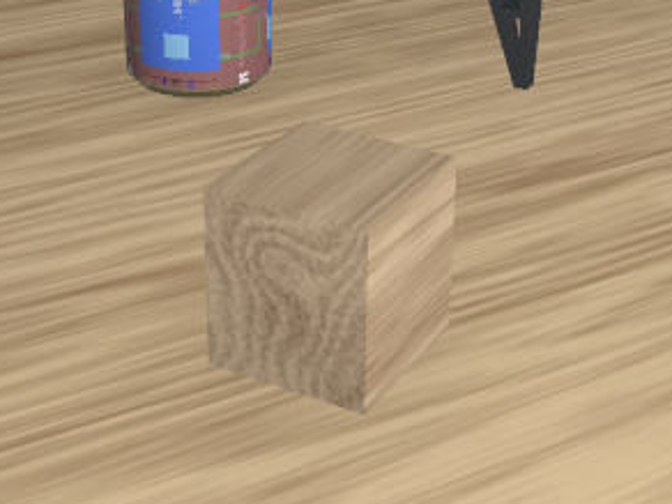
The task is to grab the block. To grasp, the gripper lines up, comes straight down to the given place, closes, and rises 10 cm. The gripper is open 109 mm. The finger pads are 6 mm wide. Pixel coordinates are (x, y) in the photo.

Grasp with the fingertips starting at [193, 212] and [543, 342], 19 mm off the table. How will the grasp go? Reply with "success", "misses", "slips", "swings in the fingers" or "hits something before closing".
success
